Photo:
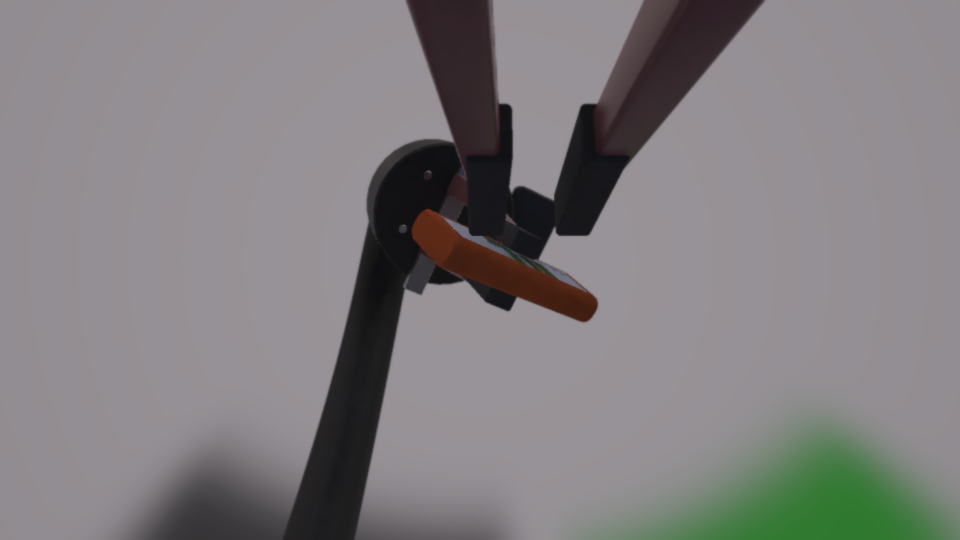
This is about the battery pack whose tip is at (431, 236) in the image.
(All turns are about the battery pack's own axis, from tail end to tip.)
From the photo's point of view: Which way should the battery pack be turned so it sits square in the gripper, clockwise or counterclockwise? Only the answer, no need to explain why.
Counterclockwise

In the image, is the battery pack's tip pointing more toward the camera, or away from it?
Toward
